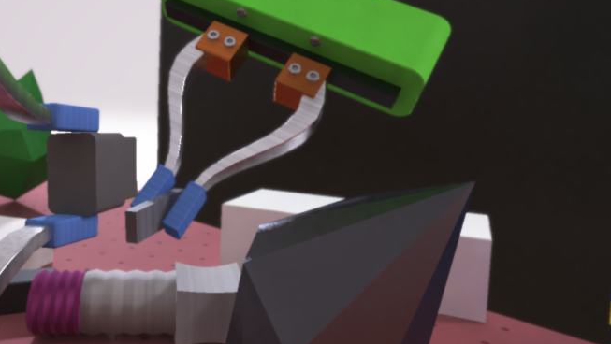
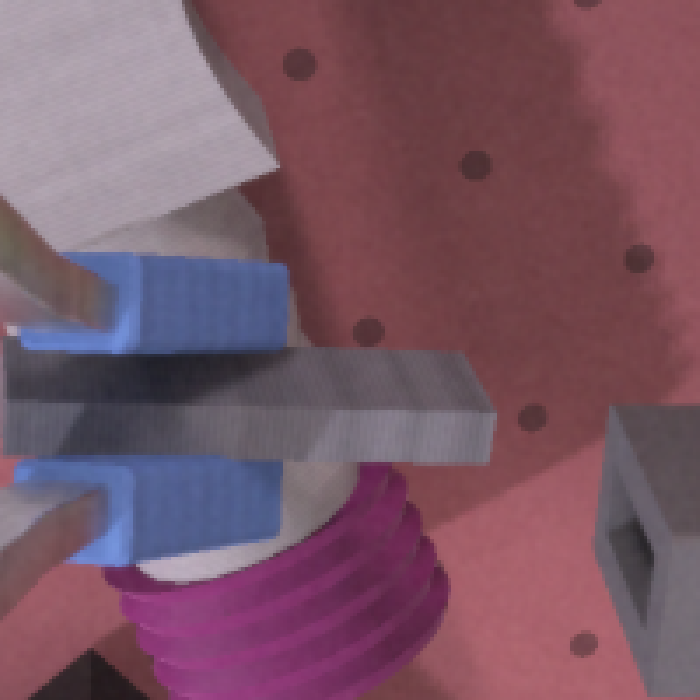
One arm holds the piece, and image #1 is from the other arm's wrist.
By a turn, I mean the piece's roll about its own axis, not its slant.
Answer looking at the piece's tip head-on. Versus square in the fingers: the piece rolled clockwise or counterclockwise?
Counterclockwise
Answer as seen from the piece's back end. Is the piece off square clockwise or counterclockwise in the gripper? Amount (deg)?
23 degrees clockwise
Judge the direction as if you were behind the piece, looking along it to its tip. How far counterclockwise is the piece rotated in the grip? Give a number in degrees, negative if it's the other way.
-23
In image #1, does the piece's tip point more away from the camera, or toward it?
Toward
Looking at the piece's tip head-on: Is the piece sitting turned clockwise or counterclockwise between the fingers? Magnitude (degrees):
23 degrees counterclockwise
